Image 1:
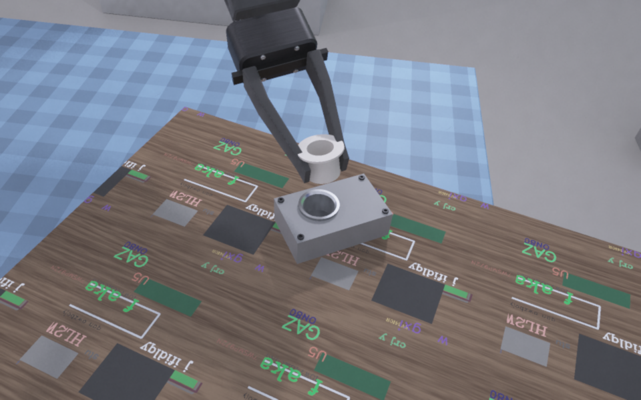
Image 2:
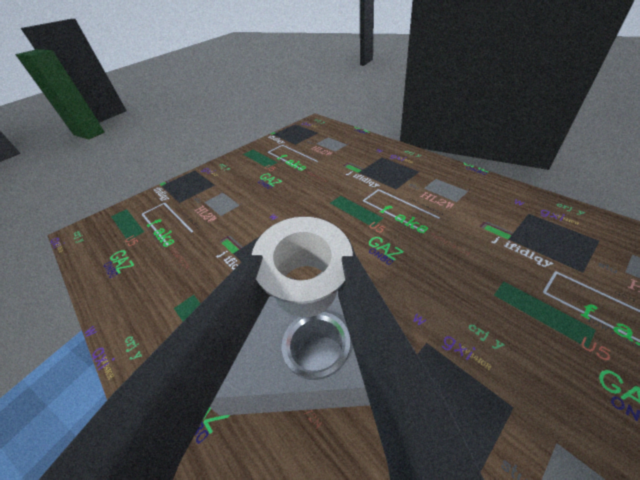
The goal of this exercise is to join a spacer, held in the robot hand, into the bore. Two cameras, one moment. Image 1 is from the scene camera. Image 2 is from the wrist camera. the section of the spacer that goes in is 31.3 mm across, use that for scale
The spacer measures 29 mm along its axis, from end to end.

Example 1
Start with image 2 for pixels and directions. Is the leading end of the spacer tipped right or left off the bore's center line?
left
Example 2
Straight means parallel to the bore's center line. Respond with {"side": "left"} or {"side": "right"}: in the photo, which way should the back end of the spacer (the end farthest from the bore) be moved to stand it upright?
{"side": "left"}
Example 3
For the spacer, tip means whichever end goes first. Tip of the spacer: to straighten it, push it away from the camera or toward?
Toward
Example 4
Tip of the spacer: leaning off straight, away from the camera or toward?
Away
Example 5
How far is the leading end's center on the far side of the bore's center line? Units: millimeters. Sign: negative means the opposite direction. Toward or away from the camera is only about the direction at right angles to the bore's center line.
6
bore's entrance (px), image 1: (318, 203)
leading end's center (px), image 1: (323, 173)
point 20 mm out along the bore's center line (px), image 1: (319, 189)
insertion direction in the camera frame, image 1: [-0.04, 0.70, 0.72]
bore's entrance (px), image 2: (315, 341)
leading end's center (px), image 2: (305, 287)
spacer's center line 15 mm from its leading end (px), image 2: (304, 271)
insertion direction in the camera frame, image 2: [0.08, 0.72, 0.69]
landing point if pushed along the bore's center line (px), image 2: (316, 332)
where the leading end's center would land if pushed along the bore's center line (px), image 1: (320, 207)
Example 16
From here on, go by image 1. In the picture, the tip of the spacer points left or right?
right
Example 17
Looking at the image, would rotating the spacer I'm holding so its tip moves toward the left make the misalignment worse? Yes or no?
No
